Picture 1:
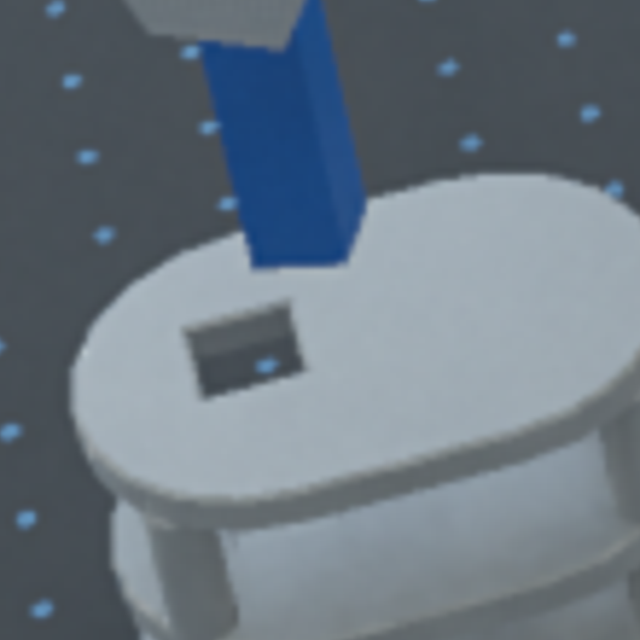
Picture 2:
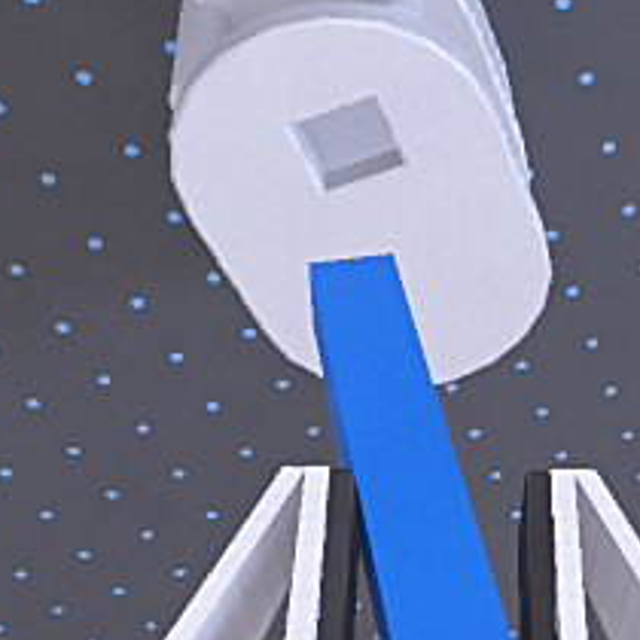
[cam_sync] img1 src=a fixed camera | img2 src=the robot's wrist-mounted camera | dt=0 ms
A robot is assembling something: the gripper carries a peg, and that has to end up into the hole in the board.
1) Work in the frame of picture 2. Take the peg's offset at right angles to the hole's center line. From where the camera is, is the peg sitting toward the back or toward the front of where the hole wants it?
back

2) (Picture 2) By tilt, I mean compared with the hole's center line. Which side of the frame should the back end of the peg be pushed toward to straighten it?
Left

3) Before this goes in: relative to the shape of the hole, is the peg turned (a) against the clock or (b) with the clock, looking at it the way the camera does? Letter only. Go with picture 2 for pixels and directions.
b

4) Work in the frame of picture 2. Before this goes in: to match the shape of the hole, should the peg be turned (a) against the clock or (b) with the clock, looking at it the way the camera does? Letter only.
a

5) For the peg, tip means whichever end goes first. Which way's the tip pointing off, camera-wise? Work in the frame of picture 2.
Away from the camera.
